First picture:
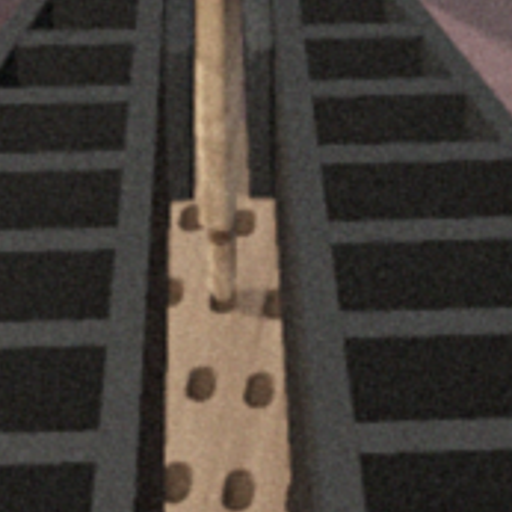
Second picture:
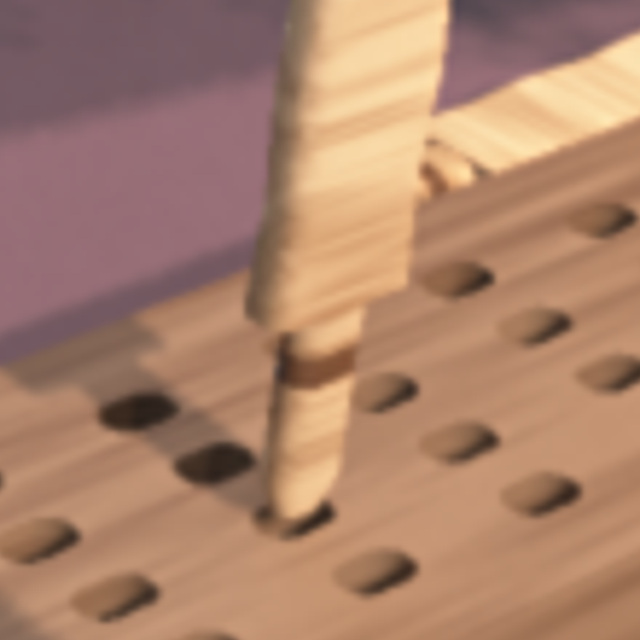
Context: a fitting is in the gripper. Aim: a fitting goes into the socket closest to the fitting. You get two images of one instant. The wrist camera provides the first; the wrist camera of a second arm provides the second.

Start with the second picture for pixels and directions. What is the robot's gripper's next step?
It's lined up and straight, so push it straight in.
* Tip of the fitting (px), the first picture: [223, 292]
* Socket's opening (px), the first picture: [223, 297]
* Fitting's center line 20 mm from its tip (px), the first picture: [221, 167]
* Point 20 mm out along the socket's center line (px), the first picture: [221, 173]
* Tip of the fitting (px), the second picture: [293, 506]
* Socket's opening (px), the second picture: [293, 516]
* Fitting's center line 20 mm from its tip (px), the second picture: [335, 229]
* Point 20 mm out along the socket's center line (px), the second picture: [334, 241]
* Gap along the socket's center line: 0.8 mm
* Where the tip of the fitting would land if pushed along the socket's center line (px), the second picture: [292, 517]
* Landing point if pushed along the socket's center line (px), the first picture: [223, 297]
